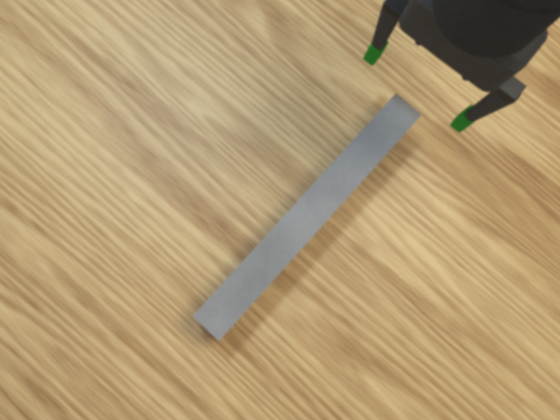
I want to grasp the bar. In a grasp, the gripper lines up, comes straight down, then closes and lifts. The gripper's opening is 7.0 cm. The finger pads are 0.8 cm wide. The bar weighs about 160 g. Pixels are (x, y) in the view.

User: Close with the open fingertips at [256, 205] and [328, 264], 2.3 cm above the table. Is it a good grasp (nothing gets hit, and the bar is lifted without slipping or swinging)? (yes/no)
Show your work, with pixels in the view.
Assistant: Way in: clear.
The fingers overlap it by 0.7 cm from their tips.
Width at the pads: 2.6 cm
Once gripped, the pads press on it head-on.
Weight: about 160 g
Center of mass: [308, 214], 2.1 cm horizontally from the middle of where it's gripped
The pads can hold that.
Answer: yes
